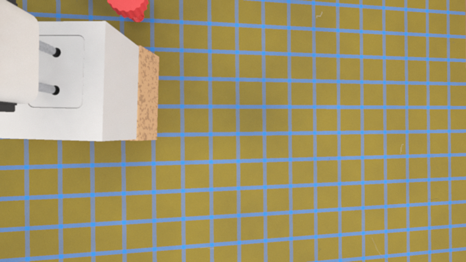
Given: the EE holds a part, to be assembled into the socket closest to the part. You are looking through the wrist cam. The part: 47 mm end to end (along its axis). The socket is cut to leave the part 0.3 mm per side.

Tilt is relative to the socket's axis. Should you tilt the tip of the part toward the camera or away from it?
toward
